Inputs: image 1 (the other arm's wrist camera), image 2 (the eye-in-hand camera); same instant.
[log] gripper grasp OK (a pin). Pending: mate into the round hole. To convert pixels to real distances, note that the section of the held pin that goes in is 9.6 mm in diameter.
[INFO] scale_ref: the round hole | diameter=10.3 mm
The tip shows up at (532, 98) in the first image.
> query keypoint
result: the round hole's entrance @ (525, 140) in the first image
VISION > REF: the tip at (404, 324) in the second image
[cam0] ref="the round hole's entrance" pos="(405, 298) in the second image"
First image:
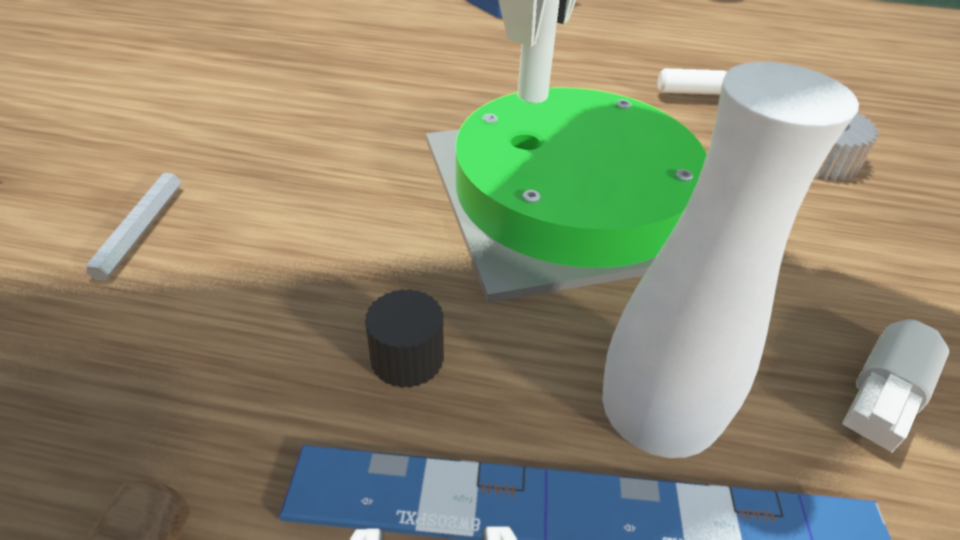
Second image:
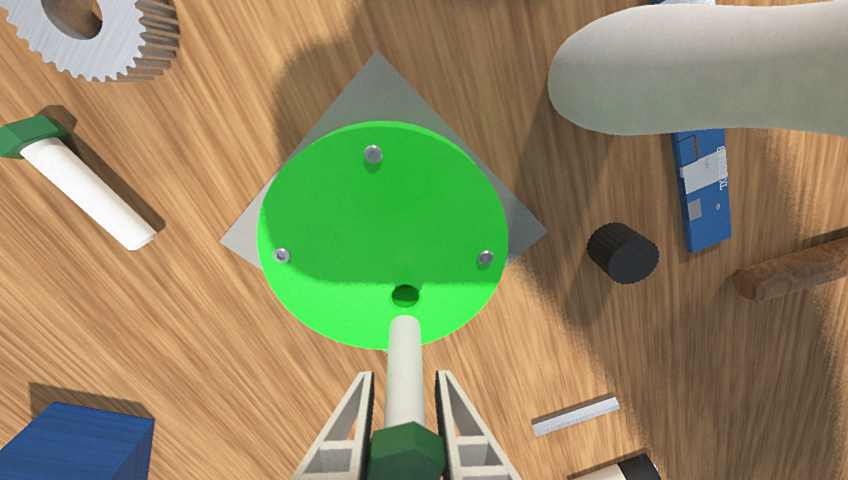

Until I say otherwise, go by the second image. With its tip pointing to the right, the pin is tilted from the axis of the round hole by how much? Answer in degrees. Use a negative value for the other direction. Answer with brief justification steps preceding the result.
Tip at (404, 324)
30 mm back along its center line: (404, 408)
If it were straight, that would be at (404, 408)
The difference has a component of 0.0 px to the right
At about 4.23 px/mm, that's 0.0 / 4.23 = 0.0 mm
Its tail end leans asin(0.0 / 30) = 0° that way
So: 0

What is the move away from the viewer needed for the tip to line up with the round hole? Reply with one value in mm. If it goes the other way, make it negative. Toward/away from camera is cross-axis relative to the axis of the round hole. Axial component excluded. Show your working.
The second image: tip at (404, 324), round hole at (405, 298)
The first image: tip at (532, 98), round hole at (525, 140)
Let g be the gap along the axis, d the offset away from the second image's camera, and s the offset to the right in the second image
s ≈ -0.1 mm
In the second image it looks 8.4 mm out along the axis: 0.58 g + 0.82 d = 8.4
In the first image it looks 13.1 mm out along the axis: 0.85 g + 0.23 d - 0.47 s = 13.1
Solving: g = 15.6 mm, d = -0.8 mm
So: +0.8

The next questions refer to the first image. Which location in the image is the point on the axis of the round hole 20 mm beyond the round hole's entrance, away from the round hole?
(531, 85)

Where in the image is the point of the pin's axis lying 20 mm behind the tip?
(538, 37)

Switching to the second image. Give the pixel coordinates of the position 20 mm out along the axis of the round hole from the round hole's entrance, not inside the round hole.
(405, 336)

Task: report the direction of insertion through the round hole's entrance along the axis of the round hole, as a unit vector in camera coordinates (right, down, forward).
[-0.07, -0.42, 0.91]

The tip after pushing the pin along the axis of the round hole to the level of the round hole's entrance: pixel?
(404, 296)

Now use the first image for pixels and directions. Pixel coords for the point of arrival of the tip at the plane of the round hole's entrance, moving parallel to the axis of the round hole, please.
(527, 140)

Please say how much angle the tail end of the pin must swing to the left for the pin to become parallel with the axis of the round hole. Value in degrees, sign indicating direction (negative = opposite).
0

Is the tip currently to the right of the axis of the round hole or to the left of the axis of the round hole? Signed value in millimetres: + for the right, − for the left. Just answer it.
+0.7

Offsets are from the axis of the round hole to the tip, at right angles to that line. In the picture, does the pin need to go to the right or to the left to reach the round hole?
It needs to go to the left.
